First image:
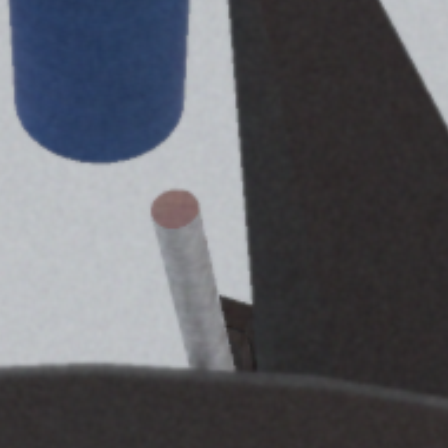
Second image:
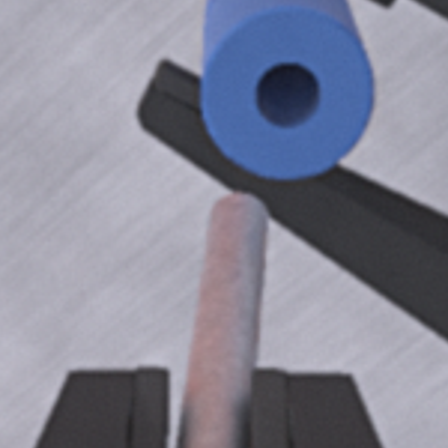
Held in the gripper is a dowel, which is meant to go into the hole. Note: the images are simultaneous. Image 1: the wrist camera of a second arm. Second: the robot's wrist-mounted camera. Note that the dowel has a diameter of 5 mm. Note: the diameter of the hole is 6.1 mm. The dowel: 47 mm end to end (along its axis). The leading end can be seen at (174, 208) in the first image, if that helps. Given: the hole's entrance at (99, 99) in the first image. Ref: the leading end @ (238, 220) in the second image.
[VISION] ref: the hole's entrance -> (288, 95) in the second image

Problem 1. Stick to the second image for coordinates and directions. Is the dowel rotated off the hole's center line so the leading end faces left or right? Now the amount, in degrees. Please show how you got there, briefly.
Leading end at (238, 220)
30 mm back along its center line: (215, 423)
If it were straight, that would be at (243, 355)
The difference has a component of 26.6 px left
At about 14.75 px/mm, that's 26.6 / 14.75 = 1.8 mm
Its tail end leans asin(1.8 / 30) = 3° that way, so its leading end points right
So: right, 3 degrees
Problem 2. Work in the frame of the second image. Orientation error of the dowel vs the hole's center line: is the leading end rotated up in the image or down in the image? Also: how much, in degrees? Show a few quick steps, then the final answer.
Leading end at (238, 220)
30 mm back along its center line: (215, 423)
If it were straight, that would be at (243, 355)
The difference has a component of 71.0 px down in the image
At about 13.57 px/mm, that's 71.0 / 13.57 = 5.2 mm
Its tail end leans asin(5.2 / 30) = 10° that way, so its leading end points up in the image
So: up, 10 degrees
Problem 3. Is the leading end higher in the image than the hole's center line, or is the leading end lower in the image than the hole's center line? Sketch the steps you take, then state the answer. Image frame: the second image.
Leading end at (238, 220), hole at (288, 95)
Gap along the axis ≈ 17.6 mm
Pushed straight in, it lands at (236, 162)
Its miss has a component of 67.7 px down in the image
Scale that way ≈ 10.74 px/mm
Offset = 67.7 / 10.74 = 6.3 mm
So: lower
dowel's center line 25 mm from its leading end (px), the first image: (208, 351)
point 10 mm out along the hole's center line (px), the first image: (99, 169)
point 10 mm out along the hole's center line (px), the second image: (292, 123)
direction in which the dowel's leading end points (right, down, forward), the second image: [0.08, -0.57, 0.82]
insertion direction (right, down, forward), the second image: [0.02, -0.42, 0.91]
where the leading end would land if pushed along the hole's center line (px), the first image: (181, 90)
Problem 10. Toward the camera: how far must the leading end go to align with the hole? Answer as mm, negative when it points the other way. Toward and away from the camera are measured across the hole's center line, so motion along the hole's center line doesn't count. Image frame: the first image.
1.5
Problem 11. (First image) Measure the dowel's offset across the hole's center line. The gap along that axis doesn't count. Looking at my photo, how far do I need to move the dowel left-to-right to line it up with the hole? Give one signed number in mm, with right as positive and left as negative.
-7.7 mm
